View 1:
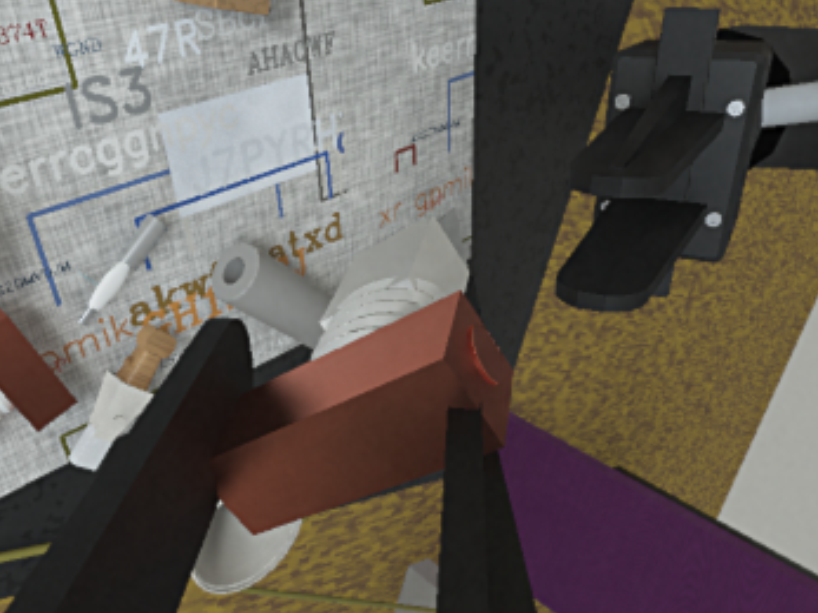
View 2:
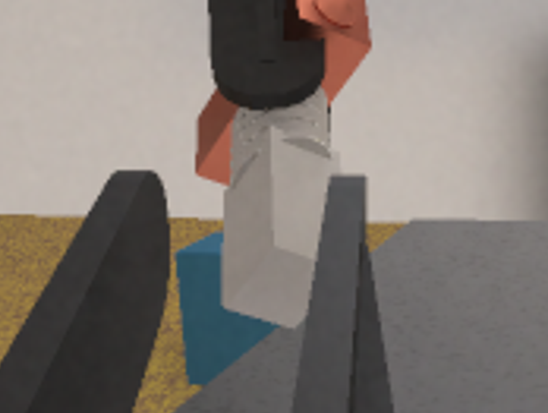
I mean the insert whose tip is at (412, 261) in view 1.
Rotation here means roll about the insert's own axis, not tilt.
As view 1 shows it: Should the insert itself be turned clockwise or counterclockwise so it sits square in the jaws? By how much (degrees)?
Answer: Clockwise, 32 deg
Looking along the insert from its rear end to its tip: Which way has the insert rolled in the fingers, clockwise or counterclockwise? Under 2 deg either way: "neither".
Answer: Counterclockwise
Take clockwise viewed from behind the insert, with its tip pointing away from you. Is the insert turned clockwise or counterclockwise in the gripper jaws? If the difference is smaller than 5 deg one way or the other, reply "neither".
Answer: Counterclockwise
